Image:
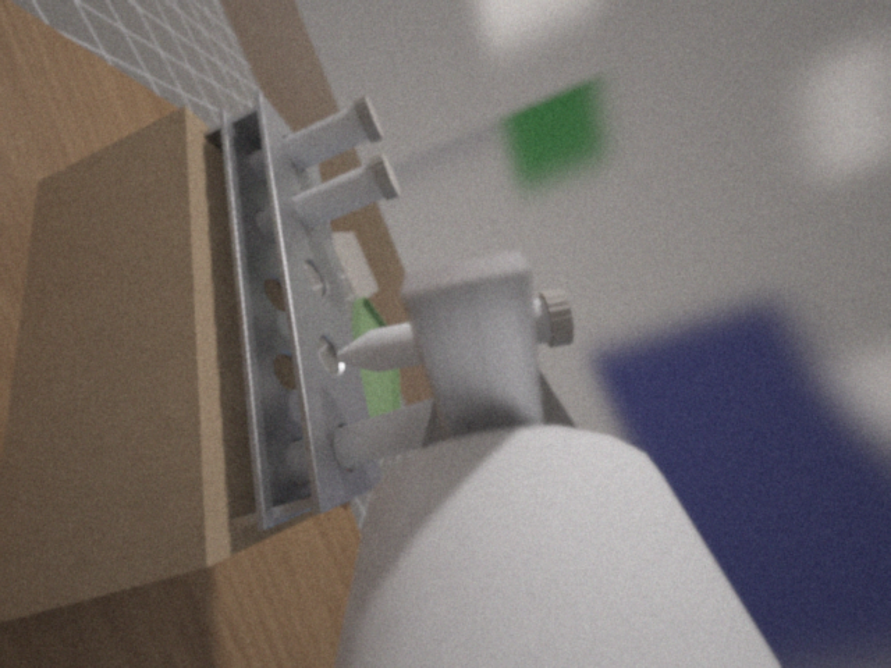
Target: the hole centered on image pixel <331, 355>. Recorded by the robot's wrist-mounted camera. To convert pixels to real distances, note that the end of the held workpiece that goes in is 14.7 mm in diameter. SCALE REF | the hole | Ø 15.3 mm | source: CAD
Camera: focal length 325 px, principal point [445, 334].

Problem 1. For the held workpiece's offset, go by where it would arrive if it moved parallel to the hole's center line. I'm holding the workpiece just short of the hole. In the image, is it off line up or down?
down

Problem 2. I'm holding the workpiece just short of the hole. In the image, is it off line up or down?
down

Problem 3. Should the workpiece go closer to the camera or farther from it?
Farther

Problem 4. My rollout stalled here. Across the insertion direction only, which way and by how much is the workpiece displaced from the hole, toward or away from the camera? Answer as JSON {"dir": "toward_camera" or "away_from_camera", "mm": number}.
{"dir": "toward_camera", "mm": 12.6}

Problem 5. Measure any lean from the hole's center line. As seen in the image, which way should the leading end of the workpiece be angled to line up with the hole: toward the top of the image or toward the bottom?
bottom

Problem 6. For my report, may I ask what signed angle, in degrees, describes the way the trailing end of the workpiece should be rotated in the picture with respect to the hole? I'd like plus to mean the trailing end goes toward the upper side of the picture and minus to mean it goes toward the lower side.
+9°
